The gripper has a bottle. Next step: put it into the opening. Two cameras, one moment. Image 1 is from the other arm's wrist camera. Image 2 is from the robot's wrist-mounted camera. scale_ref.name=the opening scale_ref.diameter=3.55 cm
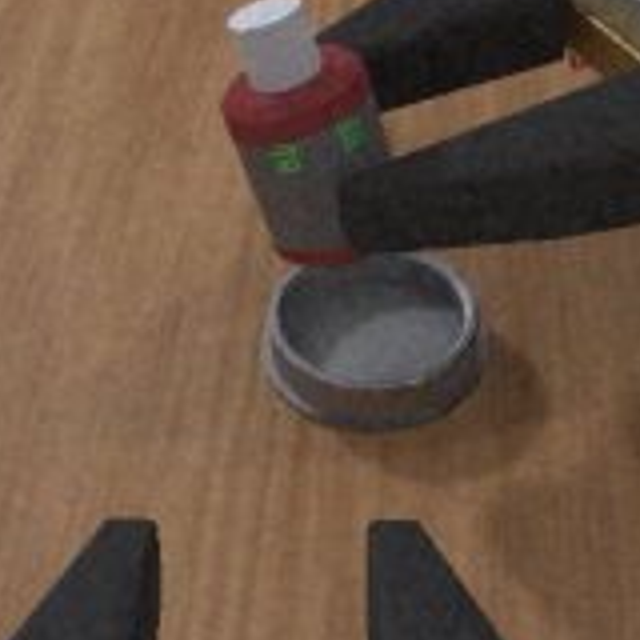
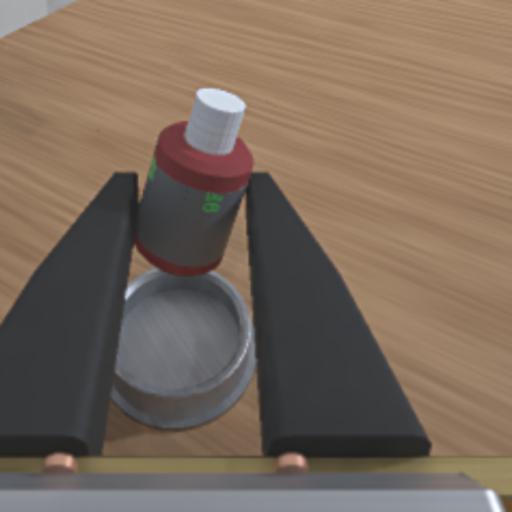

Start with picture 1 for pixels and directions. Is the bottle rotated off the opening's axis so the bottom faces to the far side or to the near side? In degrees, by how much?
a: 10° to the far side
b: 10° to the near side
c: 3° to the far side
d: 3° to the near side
b
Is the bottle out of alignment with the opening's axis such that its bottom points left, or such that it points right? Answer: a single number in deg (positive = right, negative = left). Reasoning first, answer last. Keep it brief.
Bottom at (344, 233)
30 mm back along its center line: (292, 90)
If it were straight, that would be at (340, 97)
The difference has a component of 48.0 px left
At about 5.89 px/mm, that's 48.0 / 5.89 = 8.1 mm
Its tail end leans asin(8.1 / 30) = 16° that way, so its bottom points right
So: 16
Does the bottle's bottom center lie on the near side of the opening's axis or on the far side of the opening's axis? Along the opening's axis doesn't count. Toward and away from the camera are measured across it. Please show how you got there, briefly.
Picture 1: bottom at (344, 233), opening at (374, 309)
Picture 2: bottom at (176, 247), opening at (177, 322)
Let g be the gap along the axis, d the offset away from picture 1's camera, and s the offset to the right in picture 1
s ≈ -5.3 mm
In picture 1 it looks 14.0 mm out along the axis: 0.72 g + 0.7 d + 0.01 s = 14.0
In picture 2 it looks 18.1 mm out along the axis: 0.6 g - 0.43 d - 0.68 s = 18.1
Solving: g = 22.2 mm, d = -2.7 mm
So: near side
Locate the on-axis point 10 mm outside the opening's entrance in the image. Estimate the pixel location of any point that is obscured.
(373, 271)
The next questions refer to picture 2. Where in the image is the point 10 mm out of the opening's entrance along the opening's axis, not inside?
(176, 297)
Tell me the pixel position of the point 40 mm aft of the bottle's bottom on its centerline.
(215, 117)
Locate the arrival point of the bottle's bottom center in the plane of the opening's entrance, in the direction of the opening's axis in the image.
(178, 303)
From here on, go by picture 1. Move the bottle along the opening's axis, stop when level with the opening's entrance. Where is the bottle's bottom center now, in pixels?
(347, 320)
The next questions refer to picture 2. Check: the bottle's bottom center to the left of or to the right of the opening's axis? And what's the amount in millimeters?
right, 0.5 mm
